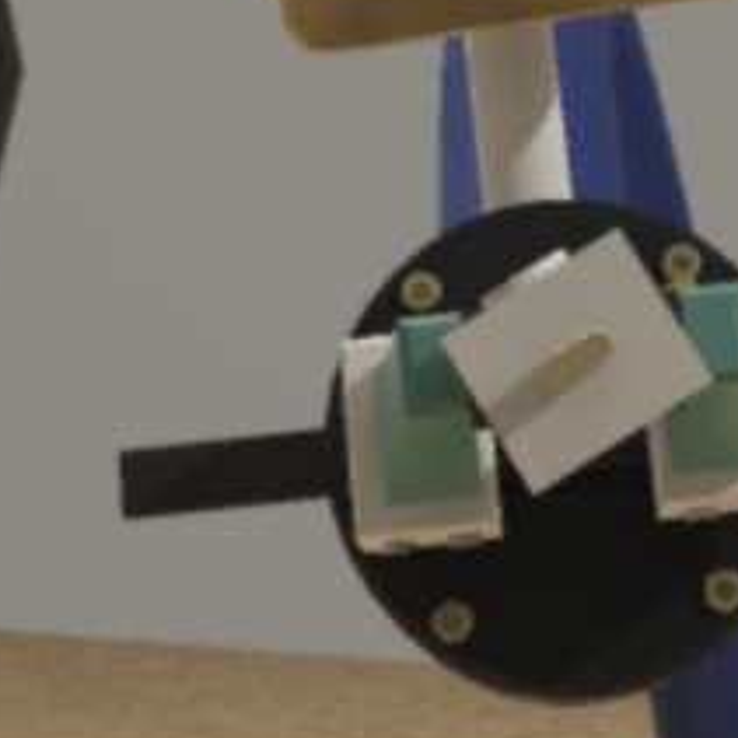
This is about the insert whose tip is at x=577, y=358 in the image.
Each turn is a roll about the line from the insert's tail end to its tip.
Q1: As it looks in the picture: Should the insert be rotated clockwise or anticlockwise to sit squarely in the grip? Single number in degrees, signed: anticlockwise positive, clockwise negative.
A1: -26
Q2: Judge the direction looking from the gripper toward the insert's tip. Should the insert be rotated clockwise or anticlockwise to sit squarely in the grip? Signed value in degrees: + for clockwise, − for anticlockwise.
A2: -26
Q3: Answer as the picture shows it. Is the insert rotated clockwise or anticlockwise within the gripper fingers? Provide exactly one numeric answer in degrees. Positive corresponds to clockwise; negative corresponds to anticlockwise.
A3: -26
